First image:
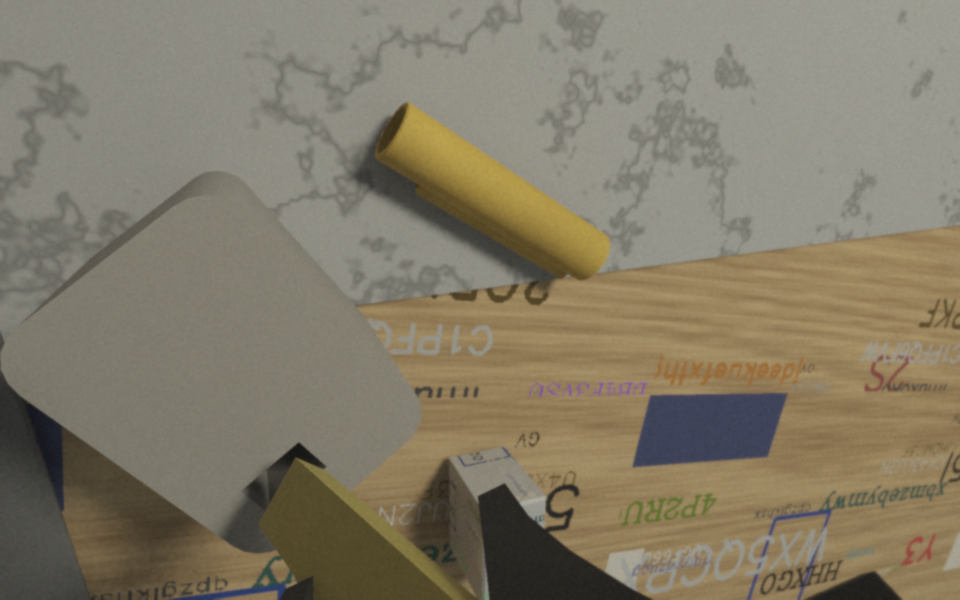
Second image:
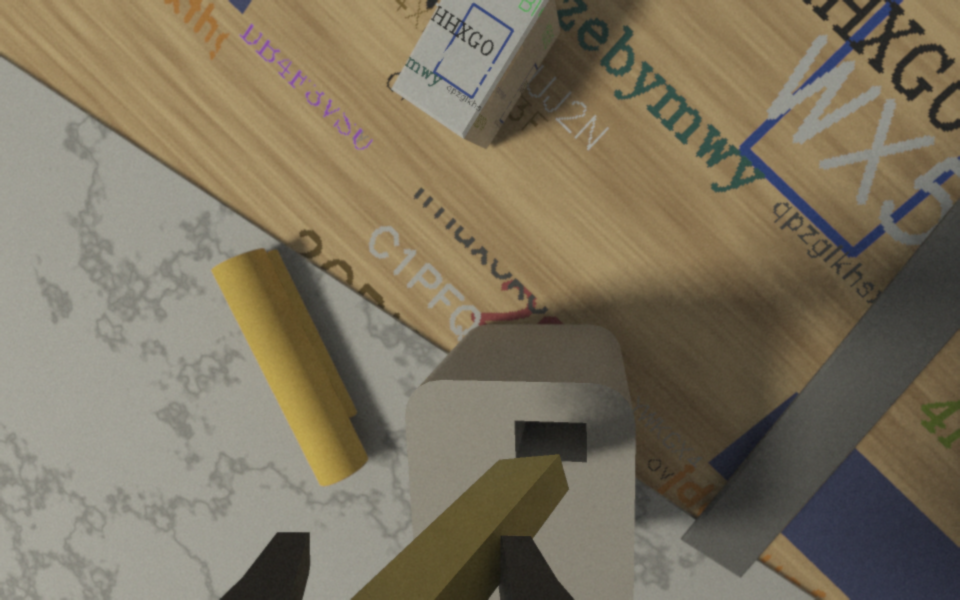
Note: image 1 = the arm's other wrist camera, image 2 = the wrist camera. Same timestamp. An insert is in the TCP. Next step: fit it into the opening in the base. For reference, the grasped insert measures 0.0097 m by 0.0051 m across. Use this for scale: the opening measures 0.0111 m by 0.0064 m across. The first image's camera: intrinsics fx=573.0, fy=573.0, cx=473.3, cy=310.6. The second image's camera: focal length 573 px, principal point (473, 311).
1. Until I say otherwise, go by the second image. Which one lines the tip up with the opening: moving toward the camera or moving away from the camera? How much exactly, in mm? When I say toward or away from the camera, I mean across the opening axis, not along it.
2 mm toward
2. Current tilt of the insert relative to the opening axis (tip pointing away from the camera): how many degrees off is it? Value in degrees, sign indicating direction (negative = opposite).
-3.9
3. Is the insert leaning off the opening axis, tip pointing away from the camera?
no
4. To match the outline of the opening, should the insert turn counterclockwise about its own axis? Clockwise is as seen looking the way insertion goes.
no
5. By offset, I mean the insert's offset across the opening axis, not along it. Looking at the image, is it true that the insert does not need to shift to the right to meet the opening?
No
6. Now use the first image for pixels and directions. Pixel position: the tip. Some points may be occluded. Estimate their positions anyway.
(292, 496)
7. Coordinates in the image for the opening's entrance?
(284, 478)
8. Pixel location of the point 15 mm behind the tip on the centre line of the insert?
(332, 539)
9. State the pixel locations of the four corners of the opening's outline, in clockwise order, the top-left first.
(240, 491), (298, 441), (326, 466), (270, 514)
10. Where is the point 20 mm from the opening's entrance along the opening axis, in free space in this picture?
(297, 568)
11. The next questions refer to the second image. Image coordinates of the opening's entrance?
(550, 441)
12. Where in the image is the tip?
(533, 473)
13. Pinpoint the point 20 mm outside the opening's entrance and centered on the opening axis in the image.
(539, 508)
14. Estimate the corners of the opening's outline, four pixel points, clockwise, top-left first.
(514, 420), (586, 422), (586, 462), (515, 459)
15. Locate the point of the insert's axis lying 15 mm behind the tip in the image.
(484, 528)
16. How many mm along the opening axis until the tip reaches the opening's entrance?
8 mm
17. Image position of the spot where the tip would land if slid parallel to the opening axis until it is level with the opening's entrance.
(538, 449)
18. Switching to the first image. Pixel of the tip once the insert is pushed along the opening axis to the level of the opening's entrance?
(288, 464)
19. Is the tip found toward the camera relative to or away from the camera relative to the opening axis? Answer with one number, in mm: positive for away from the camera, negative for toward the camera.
-2
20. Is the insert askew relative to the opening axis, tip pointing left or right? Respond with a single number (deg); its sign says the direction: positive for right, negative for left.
-14.0
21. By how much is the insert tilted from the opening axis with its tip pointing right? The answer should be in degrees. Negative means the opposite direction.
-14.0
